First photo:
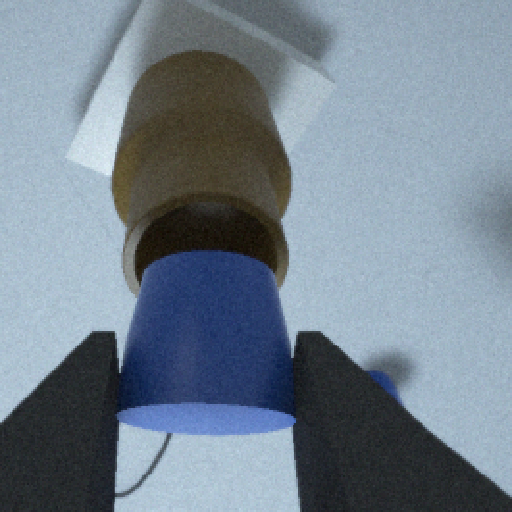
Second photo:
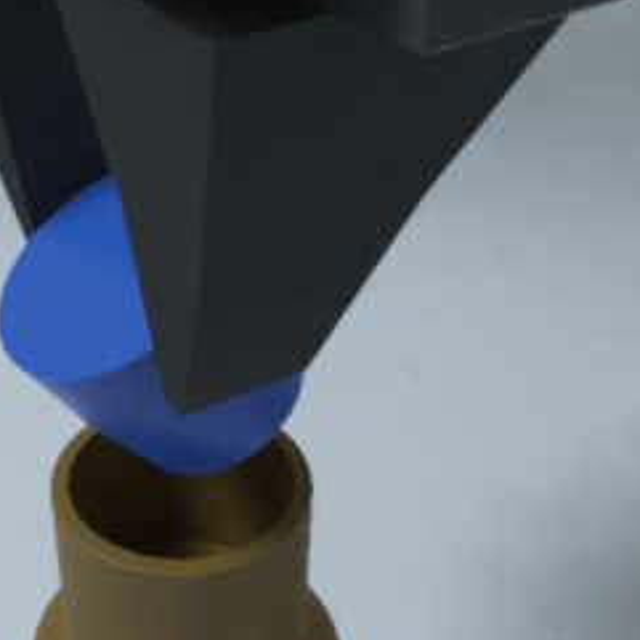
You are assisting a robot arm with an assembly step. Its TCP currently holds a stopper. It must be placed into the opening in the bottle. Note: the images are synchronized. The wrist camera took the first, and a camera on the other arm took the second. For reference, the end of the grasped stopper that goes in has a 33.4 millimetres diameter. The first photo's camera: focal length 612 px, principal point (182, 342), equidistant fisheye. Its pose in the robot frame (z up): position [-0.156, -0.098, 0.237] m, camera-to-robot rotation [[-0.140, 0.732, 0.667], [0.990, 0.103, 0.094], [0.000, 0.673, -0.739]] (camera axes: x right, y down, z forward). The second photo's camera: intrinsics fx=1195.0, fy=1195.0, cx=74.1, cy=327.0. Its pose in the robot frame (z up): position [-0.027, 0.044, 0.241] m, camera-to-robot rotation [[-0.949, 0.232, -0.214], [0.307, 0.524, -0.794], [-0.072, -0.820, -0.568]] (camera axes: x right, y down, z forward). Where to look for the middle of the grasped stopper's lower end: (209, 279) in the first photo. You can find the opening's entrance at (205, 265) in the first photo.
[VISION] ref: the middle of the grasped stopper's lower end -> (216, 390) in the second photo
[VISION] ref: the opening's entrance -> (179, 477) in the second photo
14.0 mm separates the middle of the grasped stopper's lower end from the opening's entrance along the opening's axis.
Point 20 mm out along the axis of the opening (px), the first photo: (208, 320)
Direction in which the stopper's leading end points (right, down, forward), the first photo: [0.04, -0.95, 0.30]
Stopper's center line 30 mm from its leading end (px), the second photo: (109, 265)
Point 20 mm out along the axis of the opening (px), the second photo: (176, 370)
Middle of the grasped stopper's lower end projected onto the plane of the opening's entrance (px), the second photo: (216, 463)
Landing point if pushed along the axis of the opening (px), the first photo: (207, 243)
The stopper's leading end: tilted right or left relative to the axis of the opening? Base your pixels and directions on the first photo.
Right
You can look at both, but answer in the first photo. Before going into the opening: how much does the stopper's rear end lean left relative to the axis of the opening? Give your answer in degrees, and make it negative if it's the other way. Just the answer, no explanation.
4.0
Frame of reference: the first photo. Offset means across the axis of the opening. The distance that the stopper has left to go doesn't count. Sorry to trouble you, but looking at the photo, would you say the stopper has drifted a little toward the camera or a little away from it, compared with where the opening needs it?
toward
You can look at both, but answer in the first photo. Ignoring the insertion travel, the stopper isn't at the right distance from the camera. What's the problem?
It's too close to the camera.
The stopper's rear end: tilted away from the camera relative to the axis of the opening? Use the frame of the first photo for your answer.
Yes
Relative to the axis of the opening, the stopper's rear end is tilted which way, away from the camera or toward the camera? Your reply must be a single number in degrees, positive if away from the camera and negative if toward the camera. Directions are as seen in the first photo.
30.3
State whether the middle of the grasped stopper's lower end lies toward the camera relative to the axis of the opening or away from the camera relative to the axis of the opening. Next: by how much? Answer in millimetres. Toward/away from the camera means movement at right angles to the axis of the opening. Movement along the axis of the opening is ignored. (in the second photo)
Away, 3.0 mm
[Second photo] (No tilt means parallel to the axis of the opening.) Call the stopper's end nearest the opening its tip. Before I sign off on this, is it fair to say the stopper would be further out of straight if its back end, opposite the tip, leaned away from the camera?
No
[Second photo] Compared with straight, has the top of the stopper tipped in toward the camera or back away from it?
It has tipped 14.6 degrees in toward the camera.
